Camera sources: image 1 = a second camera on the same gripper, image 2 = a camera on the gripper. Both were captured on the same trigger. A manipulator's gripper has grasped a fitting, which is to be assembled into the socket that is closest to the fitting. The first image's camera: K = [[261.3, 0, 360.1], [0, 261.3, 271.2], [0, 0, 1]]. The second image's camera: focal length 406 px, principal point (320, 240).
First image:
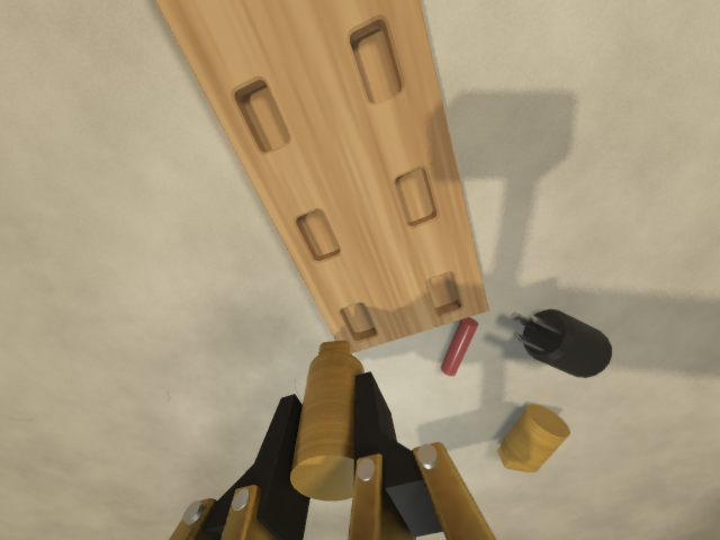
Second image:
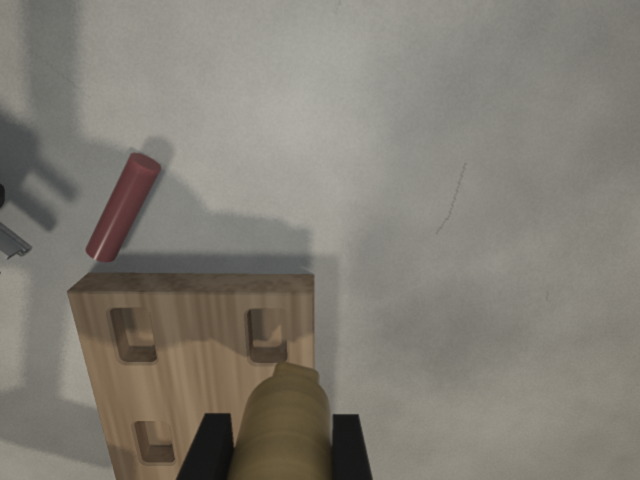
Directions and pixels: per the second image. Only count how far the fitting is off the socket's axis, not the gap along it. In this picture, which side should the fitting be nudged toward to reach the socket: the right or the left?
It should be nudged toward the left.

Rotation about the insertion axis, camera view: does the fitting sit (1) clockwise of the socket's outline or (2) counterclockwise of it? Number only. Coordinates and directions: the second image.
1

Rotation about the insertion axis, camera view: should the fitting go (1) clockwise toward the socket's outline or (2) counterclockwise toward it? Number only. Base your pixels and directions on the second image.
2

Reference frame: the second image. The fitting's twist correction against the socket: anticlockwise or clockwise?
The twist correction is anticlockwise.

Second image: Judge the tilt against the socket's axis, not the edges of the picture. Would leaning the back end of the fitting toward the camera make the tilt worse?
Yes

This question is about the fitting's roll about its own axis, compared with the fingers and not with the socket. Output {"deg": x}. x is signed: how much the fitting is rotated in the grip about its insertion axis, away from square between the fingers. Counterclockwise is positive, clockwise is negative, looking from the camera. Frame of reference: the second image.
{"deg": -16}

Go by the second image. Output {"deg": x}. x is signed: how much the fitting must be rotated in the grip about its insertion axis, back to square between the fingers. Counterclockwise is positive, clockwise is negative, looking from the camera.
{"deg": 16}
